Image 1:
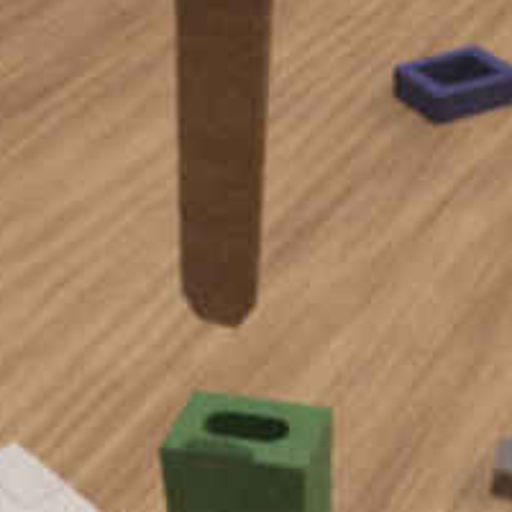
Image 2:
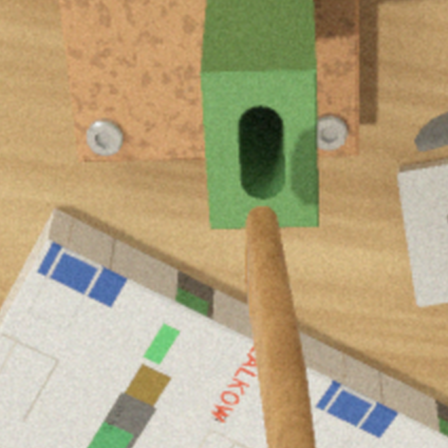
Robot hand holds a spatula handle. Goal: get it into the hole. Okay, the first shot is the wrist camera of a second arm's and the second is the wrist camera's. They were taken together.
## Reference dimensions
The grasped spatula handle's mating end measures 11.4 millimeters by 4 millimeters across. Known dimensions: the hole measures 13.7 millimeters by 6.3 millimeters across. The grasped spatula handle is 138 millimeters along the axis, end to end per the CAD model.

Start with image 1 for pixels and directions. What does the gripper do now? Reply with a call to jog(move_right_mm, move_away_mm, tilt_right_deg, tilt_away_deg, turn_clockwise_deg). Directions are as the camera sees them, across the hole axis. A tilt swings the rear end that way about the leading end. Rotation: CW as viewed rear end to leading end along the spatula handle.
jog(3.0, -1.5, -4, 6, -5)
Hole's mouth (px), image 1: x=245, y=426
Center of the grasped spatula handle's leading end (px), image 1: x=218, y=319
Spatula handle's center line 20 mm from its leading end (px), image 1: x=220, y=185
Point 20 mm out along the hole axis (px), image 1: x=239, y=308
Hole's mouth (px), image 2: x=261, y=153
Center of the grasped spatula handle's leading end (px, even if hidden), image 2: x=259, y=237
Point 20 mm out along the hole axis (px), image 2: x=261, y=222
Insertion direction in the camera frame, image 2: [-0.02, -0.65, 0.76]
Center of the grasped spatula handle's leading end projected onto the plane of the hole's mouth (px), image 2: x=259, y=176
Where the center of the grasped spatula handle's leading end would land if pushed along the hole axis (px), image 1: x=226, y=422
